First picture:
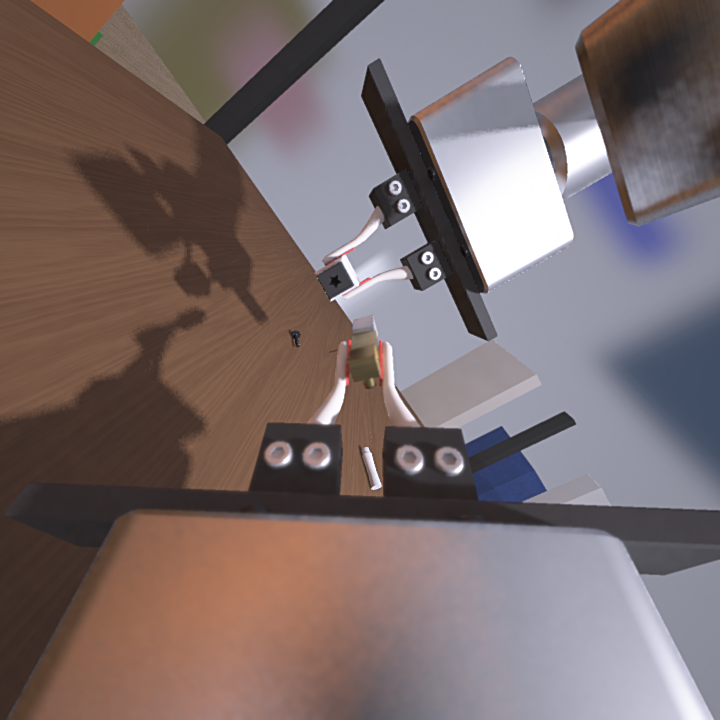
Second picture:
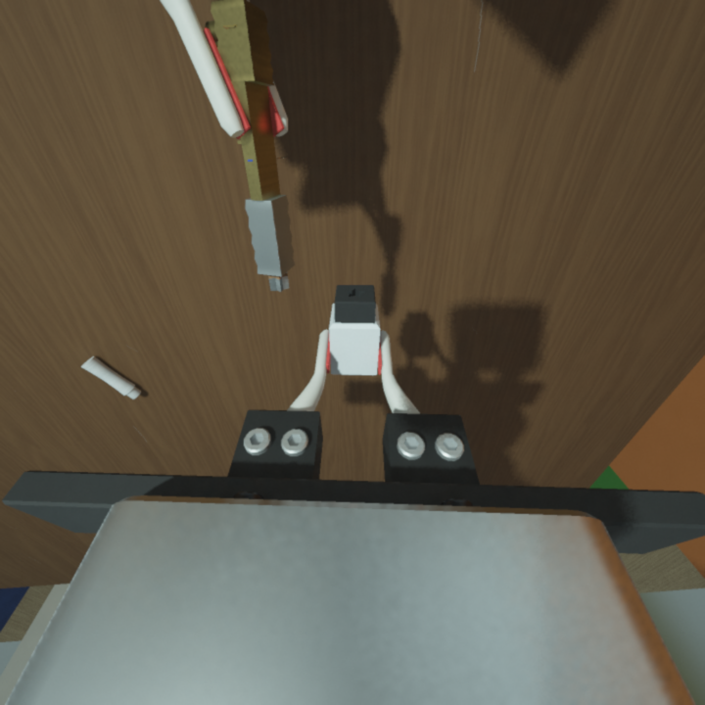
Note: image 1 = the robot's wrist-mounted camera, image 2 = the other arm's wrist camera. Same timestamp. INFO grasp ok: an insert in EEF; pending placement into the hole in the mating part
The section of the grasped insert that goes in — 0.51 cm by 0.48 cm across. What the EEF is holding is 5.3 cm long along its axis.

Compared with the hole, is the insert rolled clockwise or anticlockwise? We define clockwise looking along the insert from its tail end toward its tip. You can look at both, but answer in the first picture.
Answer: clockwise

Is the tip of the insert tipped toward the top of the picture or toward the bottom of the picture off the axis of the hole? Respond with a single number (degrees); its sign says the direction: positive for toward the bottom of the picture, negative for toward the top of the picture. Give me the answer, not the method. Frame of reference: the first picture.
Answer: 0

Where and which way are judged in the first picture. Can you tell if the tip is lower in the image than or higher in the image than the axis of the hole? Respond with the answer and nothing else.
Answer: lower

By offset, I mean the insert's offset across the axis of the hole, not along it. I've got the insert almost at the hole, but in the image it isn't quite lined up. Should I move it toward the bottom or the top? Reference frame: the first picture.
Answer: top

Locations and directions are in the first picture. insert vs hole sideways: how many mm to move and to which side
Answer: 13.1 mm, left

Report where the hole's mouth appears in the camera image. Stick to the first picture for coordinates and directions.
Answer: (334, 281)

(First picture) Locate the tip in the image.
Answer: (365, 321)

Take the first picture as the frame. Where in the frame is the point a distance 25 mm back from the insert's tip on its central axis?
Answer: (365, 339)

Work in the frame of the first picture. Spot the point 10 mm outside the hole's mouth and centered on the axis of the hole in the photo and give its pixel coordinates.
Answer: (332, 284)

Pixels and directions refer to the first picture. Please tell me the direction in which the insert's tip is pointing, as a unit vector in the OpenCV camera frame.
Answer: [0.05, -0.34, 0.94]

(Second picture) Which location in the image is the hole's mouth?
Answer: (355, 292)

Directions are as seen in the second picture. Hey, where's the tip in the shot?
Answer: (279, 288)

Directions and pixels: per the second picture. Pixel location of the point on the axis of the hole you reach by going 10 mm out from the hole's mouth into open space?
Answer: (355, 258)

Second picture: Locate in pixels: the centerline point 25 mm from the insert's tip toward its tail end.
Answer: (265, 186)

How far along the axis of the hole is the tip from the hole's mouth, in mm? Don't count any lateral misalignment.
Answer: 2.7 mm

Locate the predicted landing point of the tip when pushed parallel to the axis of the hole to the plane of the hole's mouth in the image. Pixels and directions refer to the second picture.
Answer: (280, 297)

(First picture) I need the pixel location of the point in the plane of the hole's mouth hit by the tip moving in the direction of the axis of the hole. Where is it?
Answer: (365, 320)
